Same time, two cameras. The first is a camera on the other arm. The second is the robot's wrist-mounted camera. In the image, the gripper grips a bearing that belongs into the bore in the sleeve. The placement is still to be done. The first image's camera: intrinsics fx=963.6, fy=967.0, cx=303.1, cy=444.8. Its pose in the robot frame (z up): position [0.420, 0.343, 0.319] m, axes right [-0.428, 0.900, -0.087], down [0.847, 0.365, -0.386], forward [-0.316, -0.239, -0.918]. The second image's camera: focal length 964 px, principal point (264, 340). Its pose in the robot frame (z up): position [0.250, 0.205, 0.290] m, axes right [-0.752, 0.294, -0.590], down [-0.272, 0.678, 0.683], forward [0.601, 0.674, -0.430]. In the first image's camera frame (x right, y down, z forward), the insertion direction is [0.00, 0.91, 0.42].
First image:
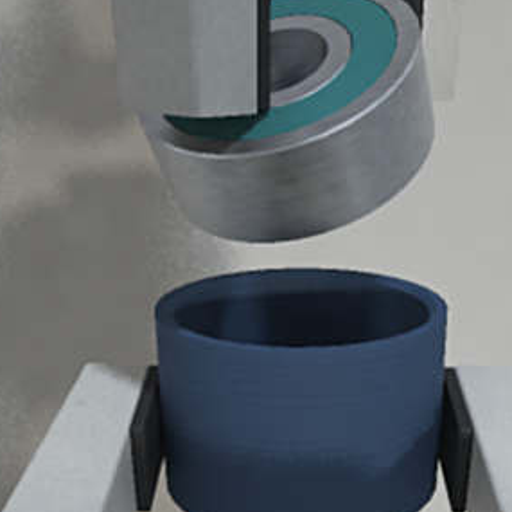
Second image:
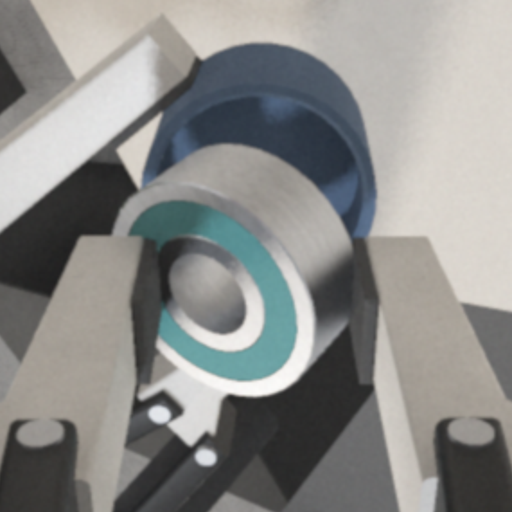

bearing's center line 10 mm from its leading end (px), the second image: (219, 284)
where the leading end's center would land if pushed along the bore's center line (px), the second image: (258, 200)
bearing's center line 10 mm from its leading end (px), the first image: (280, 82)
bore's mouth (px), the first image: (301, 303)
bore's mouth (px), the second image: (258, 201)
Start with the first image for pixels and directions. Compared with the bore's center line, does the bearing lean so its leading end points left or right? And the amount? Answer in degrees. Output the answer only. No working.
right, 14 degrees
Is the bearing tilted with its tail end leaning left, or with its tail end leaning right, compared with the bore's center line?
left
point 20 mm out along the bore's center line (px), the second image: (255, 250)
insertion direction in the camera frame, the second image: [0.02, -0.52, 0.86]
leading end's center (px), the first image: (299, 148)
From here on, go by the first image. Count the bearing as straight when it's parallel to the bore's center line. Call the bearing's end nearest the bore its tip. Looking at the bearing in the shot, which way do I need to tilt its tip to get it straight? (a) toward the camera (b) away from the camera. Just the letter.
a
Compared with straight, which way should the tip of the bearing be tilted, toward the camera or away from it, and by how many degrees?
Toward the camera, 28°
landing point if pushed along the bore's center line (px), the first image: (300, 303)
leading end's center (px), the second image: (255, 253)
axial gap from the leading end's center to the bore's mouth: 21.3 mm
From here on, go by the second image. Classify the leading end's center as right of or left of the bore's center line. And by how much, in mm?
0.0 mm
